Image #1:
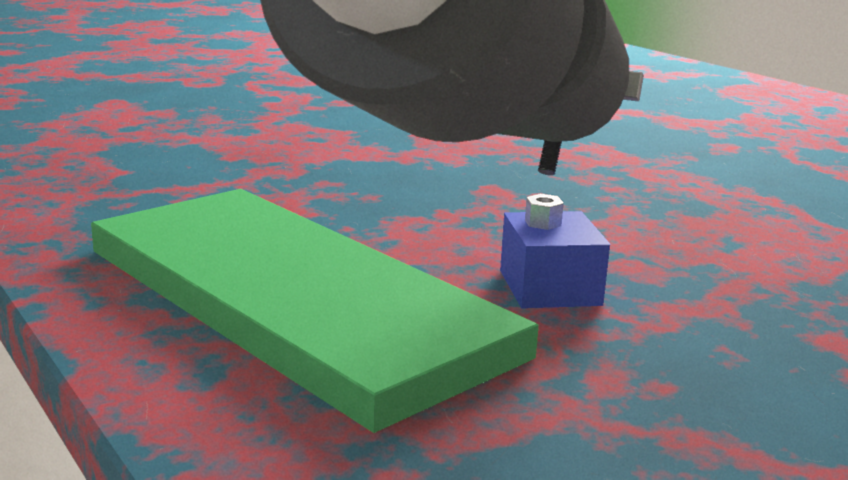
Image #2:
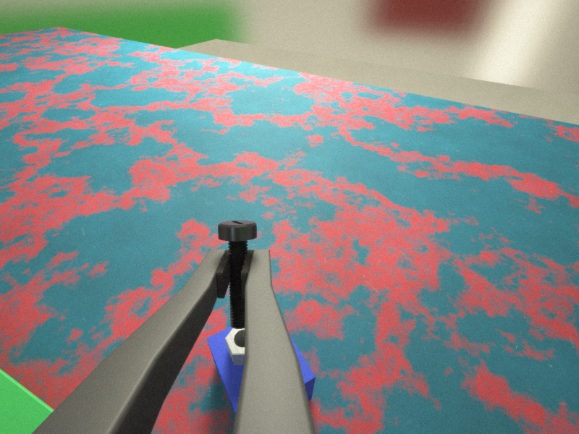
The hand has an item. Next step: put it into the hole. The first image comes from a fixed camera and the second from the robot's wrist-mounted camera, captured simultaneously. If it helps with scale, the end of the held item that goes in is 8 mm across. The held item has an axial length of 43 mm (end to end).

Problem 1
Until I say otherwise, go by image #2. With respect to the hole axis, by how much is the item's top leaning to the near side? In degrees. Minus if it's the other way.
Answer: -33
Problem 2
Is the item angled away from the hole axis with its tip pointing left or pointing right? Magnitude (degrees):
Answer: left, 8°
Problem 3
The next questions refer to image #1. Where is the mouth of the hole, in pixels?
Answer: (545, 199)
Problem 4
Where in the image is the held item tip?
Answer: (546, 172)
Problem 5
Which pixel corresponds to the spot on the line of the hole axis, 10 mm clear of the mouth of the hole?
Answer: (546, 177)
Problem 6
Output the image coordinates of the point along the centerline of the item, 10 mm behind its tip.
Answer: (551, 150)
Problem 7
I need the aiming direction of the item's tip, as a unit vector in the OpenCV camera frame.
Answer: [-0.22, 0.95, -0.20]
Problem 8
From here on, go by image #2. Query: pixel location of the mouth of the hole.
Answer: (243, 338)
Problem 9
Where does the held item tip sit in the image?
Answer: (239, 324)
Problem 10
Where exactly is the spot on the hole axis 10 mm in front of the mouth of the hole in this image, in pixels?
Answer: (241, 326)
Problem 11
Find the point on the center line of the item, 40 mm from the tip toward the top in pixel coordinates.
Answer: (237, 229)
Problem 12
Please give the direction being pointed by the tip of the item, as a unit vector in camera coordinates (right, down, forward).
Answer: [0.01, 0.99, 0.13]
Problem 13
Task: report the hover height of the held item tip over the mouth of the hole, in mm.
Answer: 12.4 mm
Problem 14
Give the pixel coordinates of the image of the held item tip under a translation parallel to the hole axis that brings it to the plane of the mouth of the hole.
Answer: (242, 339)
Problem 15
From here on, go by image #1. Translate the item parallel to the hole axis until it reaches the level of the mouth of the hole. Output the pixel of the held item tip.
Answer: (544, 200)
